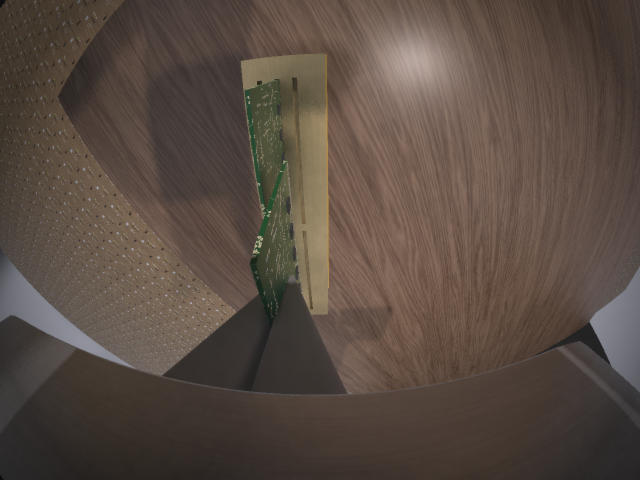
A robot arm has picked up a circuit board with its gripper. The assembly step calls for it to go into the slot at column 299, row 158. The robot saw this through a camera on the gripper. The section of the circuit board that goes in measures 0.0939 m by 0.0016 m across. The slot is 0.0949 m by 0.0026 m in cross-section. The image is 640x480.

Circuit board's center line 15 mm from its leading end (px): [292, 261]
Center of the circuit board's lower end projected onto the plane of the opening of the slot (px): [298, 207]
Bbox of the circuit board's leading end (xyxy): [284, 164, 302, 293]
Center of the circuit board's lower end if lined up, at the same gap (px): [293, 185]

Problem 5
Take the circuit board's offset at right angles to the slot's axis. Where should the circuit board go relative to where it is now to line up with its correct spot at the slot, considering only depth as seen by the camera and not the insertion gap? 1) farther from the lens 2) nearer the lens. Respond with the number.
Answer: 2

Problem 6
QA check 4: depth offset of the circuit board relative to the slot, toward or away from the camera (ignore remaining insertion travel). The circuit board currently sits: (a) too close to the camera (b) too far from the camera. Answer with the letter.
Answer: b

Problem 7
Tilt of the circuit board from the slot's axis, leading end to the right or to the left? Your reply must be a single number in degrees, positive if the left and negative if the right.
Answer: 0
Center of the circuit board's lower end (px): [294, 241]
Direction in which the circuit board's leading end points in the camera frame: [-0.01, -0.64, 0.77]
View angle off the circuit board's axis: 40°
